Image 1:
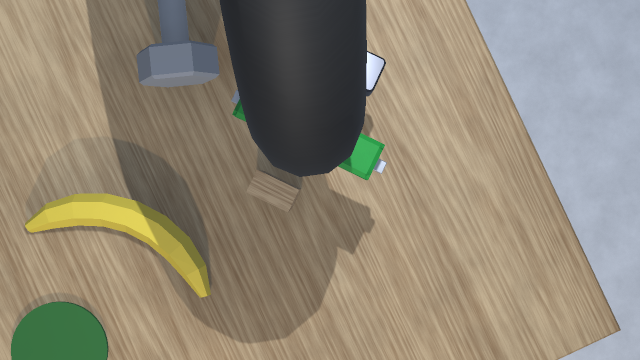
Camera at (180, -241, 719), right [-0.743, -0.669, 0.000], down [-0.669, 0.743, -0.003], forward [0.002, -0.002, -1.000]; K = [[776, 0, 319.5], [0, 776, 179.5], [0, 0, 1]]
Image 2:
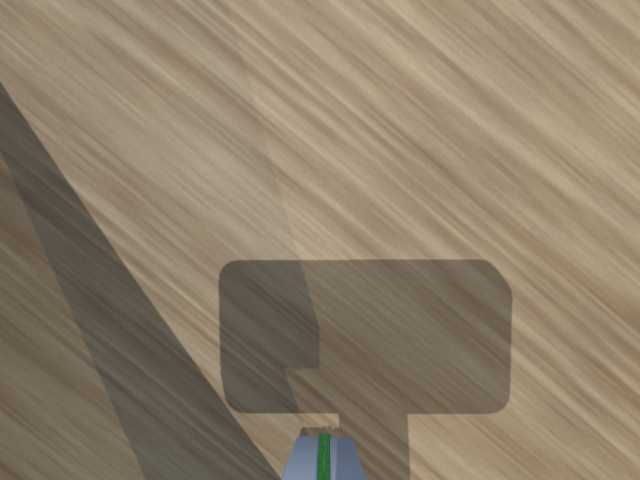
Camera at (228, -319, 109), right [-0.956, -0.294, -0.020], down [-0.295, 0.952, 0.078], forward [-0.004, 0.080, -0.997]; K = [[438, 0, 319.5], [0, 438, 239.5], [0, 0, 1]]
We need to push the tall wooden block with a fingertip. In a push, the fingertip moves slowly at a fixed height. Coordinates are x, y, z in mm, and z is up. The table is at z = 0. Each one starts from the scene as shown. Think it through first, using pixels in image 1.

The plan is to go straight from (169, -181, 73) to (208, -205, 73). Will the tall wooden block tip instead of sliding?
Center of mass: (275, 190)
Path: (282, 244) to (266, 191)
The push is 73 mm up, and the edge of the base is 12 mm past the center of mass.
Tipping takes table friction over about 0.2, and most tables have more.
Answer: Yes.

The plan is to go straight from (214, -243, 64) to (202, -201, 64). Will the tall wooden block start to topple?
Center of mass: (275, 190)
Path: (291, 153) to (269, 200)
The push is 64 mm up, and the edge of the base is 10 mm past the center of mass.
Tipping takes table friction over about 0.2, and most tables have more.
Answer: Yes.
